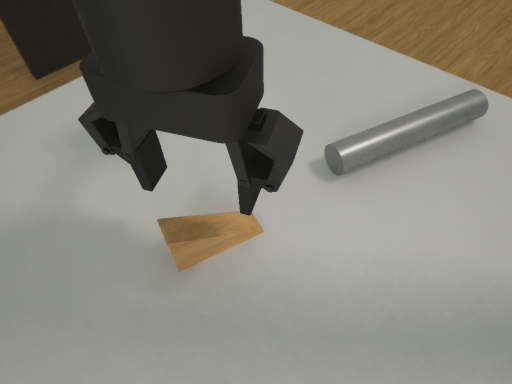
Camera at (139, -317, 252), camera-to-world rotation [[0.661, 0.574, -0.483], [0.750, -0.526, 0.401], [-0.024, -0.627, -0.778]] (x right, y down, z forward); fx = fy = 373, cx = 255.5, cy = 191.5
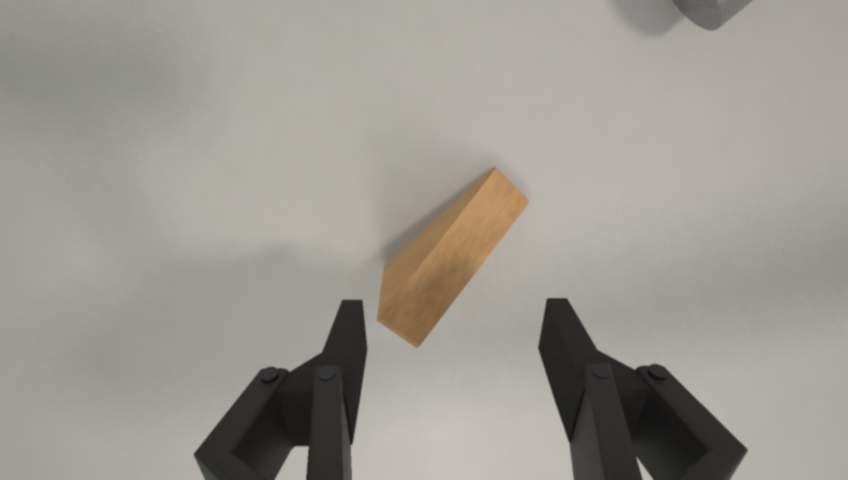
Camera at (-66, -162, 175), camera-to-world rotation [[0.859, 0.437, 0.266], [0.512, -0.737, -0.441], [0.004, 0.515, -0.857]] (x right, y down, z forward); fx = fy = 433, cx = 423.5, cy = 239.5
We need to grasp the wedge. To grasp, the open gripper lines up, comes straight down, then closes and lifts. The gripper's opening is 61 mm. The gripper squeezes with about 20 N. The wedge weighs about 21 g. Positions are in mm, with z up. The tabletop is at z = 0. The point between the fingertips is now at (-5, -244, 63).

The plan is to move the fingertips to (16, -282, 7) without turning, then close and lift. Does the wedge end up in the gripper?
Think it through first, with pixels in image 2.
Open fingertips: (380, 314) and (500, 314)
Their height above the table: 7 mm
Way in: clear.
The fingers overlap it by 33 mm from their tips.
They only catch its edge, so the first finger pushes it aside.
Answer: No

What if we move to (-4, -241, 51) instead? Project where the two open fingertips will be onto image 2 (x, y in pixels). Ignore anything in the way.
(374, 301) and (541, 300)

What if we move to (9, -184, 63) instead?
(501, 210) and (710, 209)
